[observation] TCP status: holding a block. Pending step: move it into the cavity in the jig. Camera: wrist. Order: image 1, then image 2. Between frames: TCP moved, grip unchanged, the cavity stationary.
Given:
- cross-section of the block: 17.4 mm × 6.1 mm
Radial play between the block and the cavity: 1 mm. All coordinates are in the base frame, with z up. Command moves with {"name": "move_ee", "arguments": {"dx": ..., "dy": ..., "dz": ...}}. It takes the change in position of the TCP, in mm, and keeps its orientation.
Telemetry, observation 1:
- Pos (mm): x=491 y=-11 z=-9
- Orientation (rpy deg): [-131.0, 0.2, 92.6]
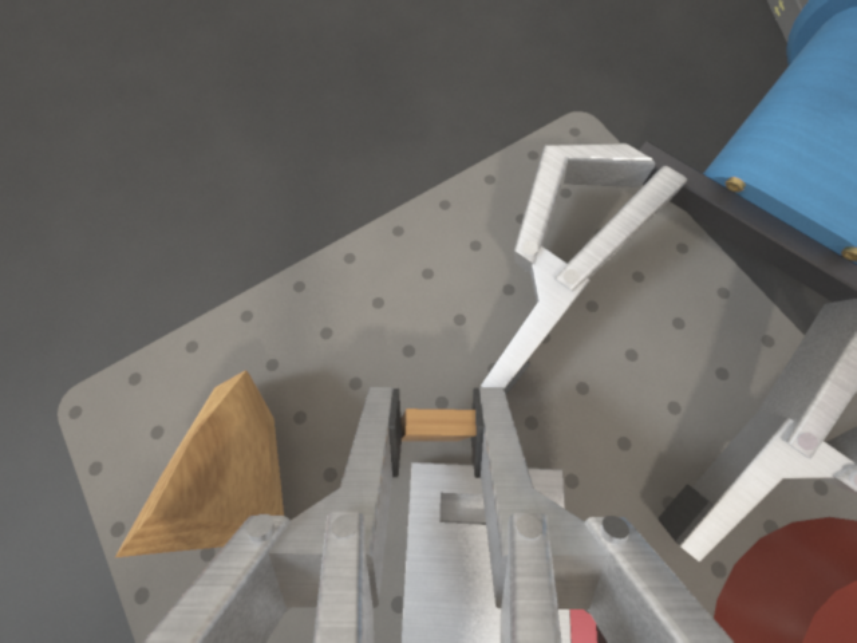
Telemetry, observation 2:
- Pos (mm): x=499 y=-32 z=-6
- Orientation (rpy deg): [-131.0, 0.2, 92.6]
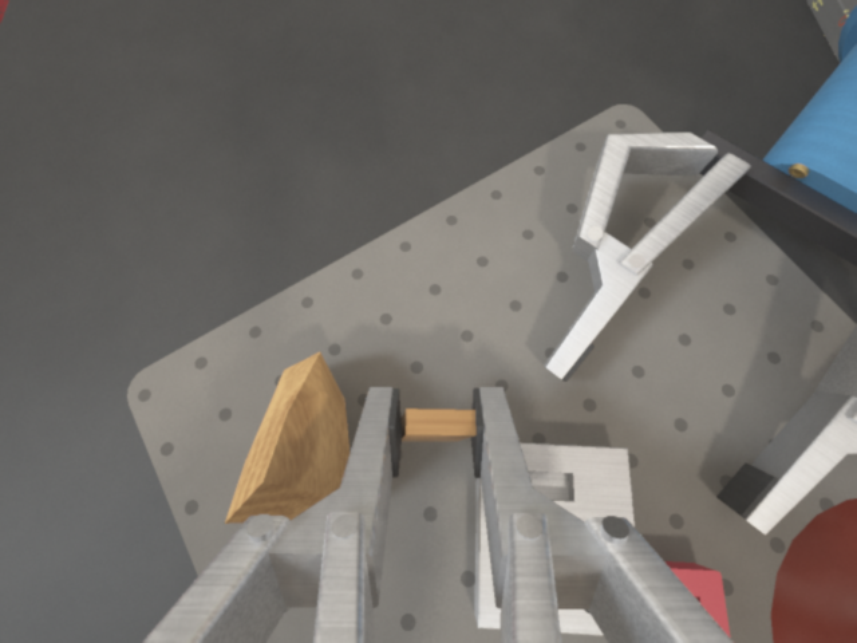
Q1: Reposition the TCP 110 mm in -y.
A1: {"name": "move_ee", "arguments": {"dx": 0, "dy": -110, "dz": 0}}
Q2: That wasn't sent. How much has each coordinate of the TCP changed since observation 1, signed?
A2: x=8 y=-21 z=3
